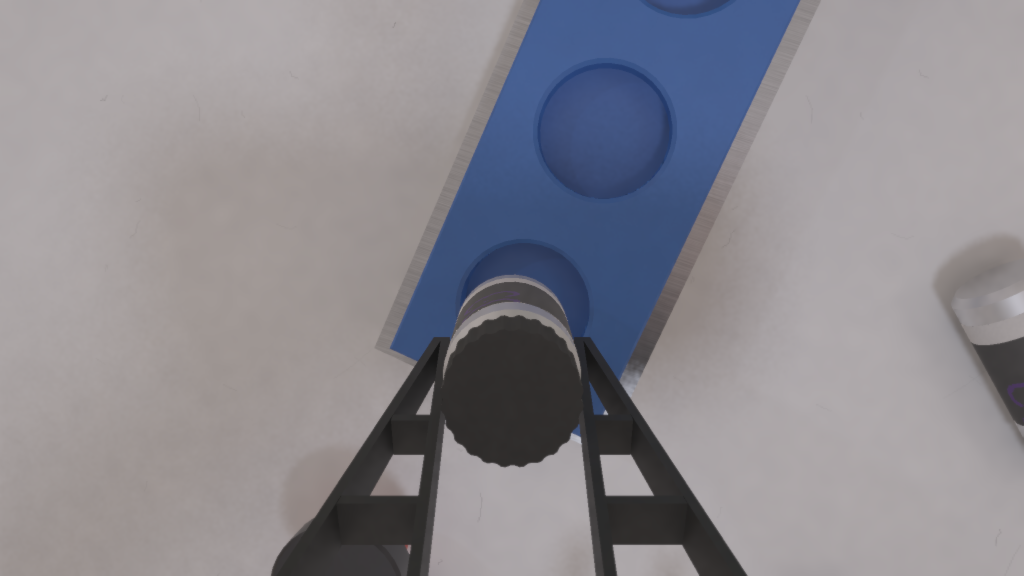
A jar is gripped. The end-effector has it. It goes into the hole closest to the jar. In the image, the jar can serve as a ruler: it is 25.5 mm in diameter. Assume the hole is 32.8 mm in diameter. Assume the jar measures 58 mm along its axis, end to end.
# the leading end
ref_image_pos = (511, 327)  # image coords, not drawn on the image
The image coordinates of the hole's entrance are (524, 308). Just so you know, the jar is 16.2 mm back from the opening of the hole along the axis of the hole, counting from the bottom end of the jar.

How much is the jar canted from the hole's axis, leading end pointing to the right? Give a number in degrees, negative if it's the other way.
-6
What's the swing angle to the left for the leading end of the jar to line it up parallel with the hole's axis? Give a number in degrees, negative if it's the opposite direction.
-6
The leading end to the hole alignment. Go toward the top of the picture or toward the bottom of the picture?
Up
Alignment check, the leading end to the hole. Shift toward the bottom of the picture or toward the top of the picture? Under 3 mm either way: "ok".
ok
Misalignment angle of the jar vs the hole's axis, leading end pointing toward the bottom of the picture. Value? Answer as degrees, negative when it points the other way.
-3
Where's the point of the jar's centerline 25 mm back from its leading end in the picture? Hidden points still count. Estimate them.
(511, 352)
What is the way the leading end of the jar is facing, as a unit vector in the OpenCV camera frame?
[0.00, -0.16, 0.99]
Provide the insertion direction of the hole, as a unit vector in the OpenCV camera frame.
[0.10, -0.11, 0.99]
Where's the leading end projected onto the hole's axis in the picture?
(518, 317)
